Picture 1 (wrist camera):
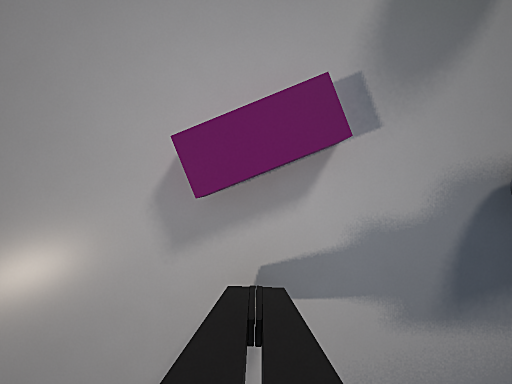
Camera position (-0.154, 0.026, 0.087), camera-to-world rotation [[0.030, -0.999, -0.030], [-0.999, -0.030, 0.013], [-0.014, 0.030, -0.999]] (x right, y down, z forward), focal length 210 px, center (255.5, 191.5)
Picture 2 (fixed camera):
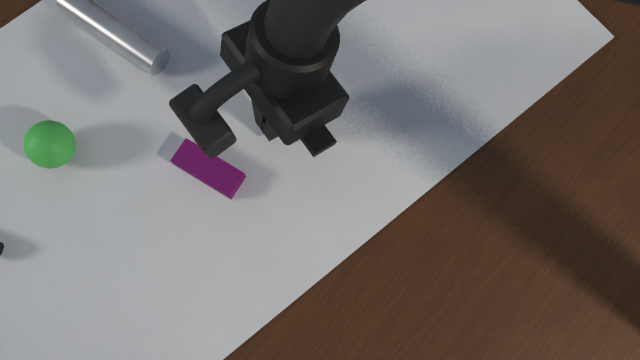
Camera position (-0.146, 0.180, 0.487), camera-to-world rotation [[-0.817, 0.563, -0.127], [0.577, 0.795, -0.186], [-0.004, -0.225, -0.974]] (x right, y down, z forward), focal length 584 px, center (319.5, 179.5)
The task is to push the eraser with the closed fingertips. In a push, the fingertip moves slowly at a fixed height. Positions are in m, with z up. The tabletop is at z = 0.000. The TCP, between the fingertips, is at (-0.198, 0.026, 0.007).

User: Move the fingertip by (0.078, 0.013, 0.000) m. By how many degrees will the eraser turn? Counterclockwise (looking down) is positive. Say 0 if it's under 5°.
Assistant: -52
